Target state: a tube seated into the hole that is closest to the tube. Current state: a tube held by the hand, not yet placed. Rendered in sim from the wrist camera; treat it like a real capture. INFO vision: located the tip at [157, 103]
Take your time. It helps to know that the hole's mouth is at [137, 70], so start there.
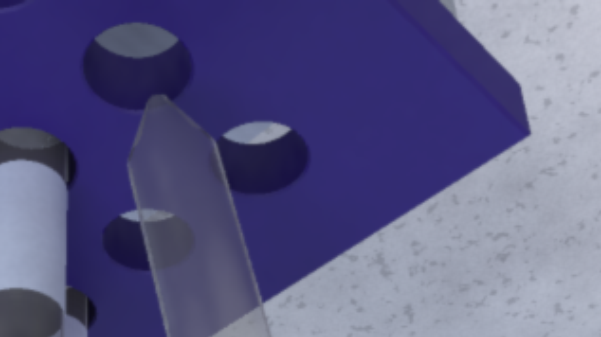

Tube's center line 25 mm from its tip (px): [214, 317]
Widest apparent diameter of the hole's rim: 108 px
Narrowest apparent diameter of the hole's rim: 86 px
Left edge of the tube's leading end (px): [146, 104]
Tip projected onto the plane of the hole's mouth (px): [156, 71]
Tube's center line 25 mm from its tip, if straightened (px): [164, 325]
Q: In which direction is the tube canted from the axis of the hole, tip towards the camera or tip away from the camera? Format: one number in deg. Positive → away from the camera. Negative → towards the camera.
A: +1.2
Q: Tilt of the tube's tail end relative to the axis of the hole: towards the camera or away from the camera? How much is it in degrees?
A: Towards, 1.2°
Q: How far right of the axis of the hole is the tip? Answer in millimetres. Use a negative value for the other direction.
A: +1.8
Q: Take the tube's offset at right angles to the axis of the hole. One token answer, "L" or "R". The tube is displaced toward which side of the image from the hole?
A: R
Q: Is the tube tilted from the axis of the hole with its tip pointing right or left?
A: Left
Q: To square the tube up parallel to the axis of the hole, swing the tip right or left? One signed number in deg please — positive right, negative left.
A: +9.3
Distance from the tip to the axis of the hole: 1.8 mm
